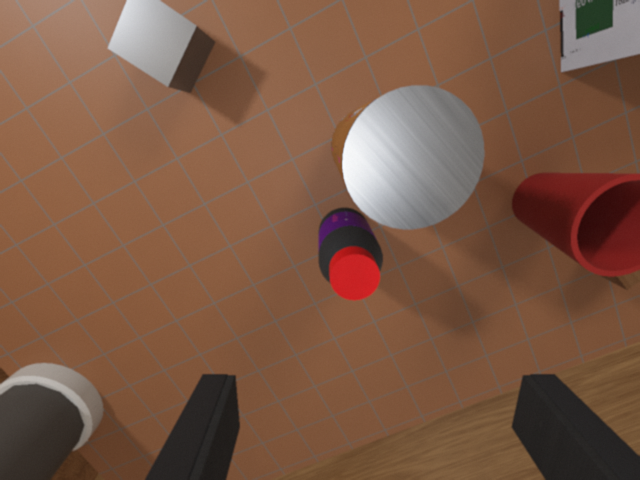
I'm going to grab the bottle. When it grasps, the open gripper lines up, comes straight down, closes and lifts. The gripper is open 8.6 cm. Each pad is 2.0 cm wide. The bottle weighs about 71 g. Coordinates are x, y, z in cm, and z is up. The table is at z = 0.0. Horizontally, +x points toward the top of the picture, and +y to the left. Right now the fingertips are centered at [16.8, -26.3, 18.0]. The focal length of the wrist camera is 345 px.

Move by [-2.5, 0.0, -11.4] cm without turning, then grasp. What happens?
It slips out as the fingers close.

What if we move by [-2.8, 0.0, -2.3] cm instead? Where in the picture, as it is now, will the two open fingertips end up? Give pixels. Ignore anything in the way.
[256, 413] and [471, 413]

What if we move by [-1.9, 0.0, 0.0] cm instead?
[242, 448] and [505, 448]

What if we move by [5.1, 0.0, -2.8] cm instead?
[245, 218] and [497, 219]

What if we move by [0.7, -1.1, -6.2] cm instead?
[290, 290] and [471, 290]

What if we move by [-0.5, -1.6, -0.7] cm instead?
[291, 397] and [548, 397]

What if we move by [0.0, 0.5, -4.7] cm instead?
[251, 321] and [447, 321]

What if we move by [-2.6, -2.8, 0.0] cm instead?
[327, 464] and [585, 464]

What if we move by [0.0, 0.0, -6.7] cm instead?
[268, 299] and [442, 299]
